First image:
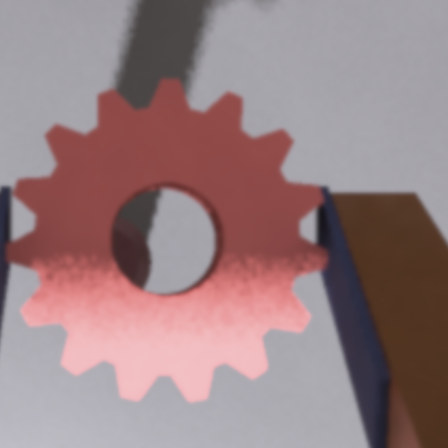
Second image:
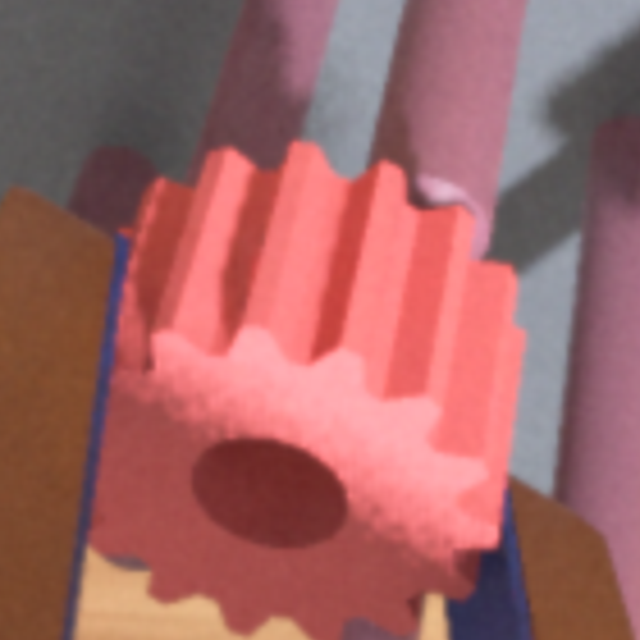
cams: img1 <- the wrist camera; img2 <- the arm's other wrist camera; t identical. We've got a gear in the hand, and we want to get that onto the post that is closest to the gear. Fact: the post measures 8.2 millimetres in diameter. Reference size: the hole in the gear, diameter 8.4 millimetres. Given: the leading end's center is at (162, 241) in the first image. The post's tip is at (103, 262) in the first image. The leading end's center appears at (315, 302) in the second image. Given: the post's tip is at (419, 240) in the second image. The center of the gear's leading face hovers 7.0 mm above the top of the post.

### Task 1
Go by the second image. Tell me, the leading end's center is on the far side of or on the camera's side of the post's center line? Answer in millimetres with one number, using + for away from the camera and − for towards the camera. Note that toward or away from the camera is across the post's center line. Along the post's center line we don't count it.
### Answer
0
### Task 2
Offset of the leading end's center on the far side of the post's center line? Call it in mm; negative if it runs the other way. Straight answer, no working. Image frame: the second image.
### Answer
0
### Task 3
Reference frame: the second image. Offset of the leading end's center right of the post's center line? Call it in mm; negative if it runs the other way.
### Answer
-5
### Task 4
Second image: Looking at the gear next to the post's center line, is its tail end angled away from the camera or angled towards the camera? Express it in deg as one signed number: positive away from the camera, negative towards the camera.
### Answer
0.0
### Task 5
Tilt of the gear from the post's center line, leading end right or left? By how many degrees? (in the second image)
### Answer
0.0 degrees
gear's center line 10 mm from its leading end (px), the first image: (165, 240)
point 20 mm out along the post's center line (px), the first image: (101, 262)
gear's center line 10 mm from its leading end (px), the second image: (281, 442)
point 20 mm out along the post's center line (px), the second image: (364, 518)
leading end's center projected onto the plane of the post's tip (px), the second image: (336, 215)
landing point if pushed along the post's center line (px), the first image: (160, 242)
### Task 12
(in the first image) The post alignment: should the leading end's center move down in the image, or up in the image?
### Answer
down
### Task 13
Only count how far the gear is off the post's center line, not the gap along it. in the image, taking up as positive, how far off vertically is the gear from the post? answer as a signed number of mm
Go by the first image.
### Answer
+2 mm
